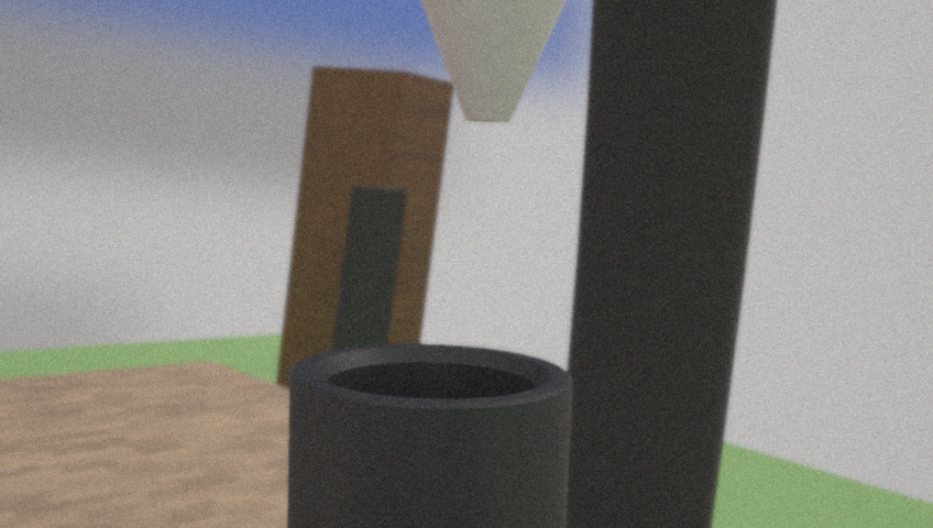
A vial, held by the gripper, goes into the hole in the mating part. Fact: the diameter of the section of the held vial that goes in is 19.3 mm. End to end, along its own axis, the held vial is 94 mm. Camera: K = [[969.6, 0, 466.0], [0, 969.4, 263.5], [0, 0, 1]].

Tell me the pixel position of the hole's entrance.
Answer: (431, 369)
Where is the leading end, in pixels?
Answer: (487, 120)
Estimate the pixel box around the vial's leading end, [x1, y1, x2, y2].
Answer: [465, 119, 509, 122]
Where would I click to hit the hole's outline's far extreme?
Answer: (434, 349)
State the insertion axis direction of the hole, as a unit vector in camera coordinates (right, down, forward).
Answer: [-0.03, 0.99, 0.10]
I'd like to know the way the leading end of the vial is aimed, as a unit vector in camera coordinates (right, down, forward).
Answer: [-0.04, 0.99, 0.10]
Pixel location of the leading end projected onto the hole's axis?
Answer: (439, 119)
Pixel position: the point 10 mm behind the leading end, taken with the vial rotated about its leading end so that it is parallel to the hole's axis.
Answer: (491, 26)
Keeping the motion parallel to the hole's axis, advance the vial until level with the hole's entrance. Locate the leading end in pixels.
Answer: (478, 370)
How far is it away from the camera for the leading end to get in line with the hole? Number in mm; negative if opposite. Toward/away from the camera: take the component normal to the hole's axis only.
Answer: 0
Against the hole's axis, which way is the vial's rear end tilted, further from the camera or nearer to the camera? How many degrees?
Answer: 0°
